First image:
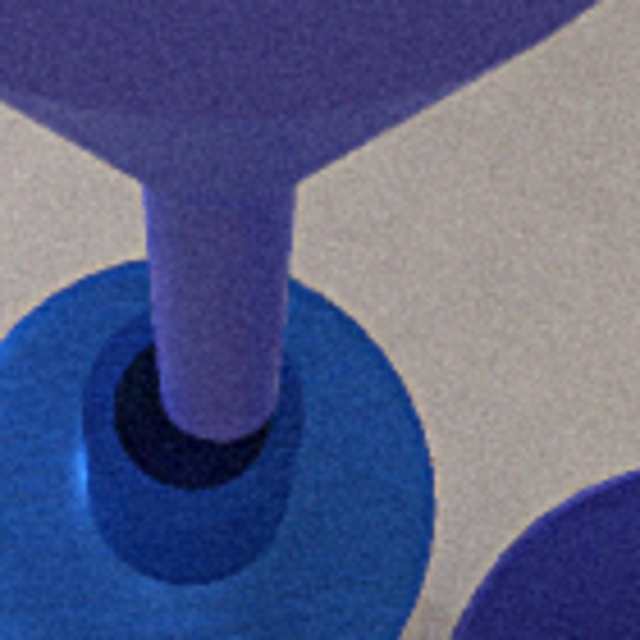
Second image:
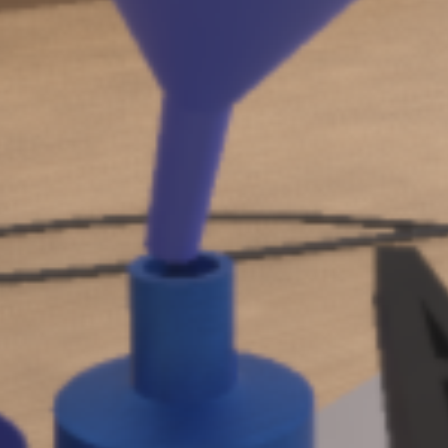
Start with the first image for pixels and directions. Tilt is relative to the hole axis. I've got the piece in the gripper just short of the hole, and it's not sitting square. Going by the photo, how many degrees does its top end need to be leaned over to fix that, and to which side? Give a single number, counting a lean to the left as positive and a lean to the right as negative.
-2.9°
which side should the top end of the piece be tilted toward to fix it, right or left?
right
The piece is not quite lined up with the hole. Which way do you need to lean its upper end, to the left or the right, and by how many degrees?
To the right, 2.9°
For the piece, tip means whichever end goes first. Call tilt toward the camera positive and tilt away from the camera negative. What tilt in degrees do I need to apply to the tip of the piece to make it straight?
-17.4°
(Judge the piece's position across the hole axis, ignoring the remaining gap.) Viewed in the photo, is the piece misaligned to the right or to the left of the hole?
Right
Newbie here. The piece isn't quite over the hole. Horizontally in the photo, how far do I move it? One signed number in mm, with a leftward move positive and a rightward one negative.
+2 mm
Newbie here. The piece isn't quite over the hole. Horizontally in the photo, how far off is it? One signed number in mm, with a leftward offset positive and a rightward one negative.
-2 mm
